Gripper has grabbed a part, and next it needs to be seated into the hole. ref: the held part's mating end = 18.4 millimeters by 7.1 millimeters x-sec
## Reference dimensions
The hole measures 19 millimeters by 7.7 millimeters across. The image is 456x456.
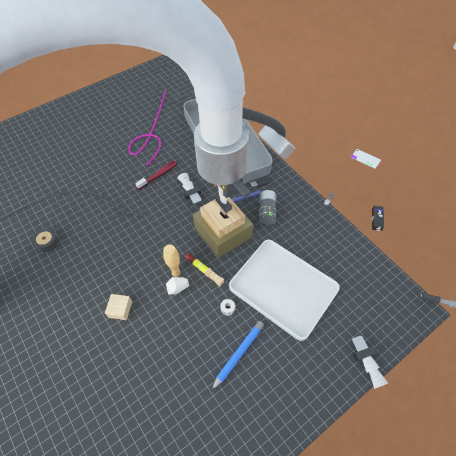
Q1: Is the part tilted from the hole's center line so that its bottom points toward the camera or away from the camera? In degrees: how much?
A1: 0°
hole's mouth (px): (223, 214)
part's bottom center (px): (223, 212)
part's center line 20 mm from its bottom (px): (223, 205)
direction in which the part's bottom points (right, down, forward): [0.00, 0.52, 0.85]
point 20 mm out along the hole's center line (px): (223, 208)
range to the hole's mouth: 65.1 cm
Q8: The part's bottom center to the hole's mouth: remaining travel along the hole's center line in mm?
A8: Hard to tell from this far: roughly 0 to 16 mm. A closer look would help.
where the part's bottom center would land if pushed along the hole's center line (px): (223, 214)
